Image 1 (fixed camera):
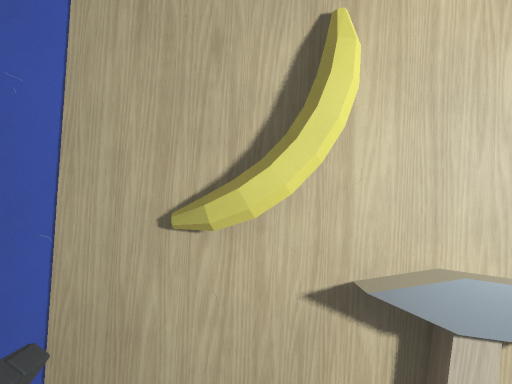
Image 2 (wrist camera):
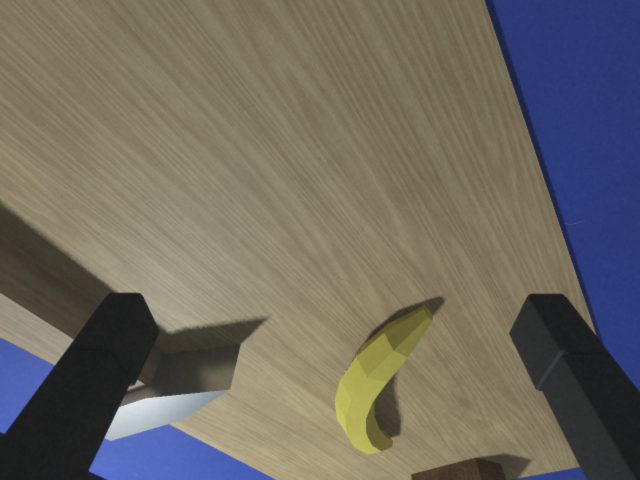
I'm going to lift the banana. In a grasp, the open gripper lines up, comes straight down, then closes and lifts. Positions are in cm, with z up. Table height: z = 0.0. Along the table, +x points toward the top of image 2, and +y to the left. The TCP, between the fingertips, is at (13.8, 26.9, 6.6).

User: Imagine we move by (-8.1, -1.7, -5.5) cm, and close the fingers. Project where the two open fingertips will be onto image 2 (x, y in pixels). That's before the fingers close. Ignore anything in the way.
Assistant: (268, 334) and (454, 335)

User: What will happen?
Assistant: It slips out of the fingers as they lift.
